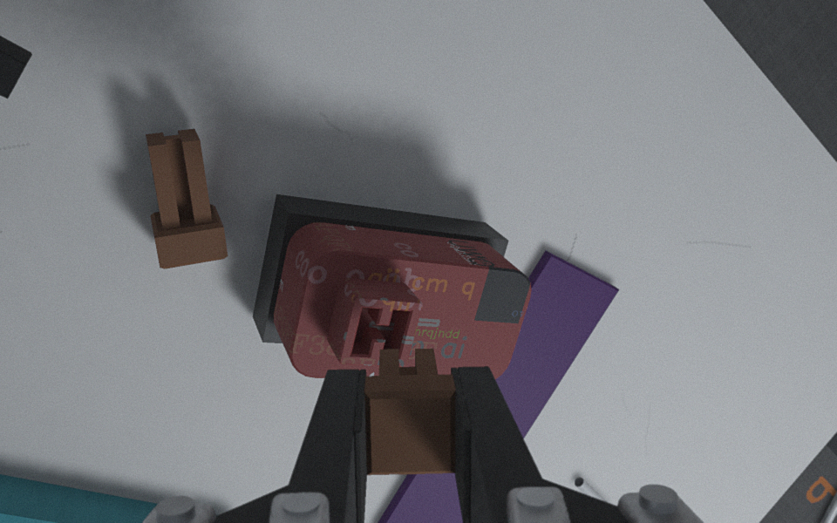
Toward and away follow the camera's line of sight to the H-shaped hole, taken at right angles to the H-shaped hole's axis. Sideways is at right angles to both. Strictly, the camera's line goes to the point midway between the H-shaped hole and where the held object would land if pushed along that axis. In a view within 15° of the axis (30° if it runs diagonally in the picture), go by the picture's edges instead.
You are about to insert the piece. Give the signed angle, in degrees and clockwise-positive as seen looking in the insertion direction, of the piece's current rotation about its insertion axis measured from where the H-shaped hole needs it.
-13.3°
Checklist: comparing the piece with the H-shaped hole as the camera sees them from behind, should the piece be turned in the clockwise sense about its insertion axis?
Yes
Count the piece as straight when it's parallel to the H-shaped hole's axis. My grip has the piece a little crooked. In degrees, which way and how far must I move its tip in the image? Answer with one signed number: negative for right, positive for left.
10.7°
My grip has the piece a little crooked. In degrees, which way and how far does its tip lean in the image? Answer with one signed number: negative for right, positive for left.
-10.7°
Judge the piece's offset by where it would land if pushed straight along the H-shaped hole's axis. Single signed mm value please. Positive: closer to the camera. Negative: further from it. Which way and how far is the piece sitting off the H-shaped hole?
-2.9
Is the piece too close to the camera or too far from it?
Too far
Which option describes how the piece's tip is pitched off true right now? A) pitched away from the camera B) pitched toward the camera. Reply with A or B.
A
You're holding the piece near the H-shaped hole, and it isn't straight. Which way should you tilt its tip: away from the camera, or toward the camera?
toward
